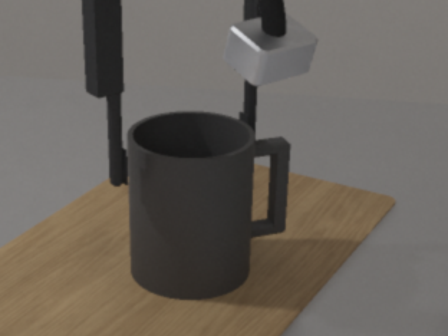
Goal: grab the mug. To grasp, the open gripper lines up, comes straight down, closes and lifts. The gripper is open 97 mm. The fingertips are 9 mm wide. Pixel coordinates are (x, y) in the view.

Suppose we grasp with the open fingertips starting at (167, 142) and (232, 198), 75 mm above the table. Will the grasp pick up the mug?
Yes
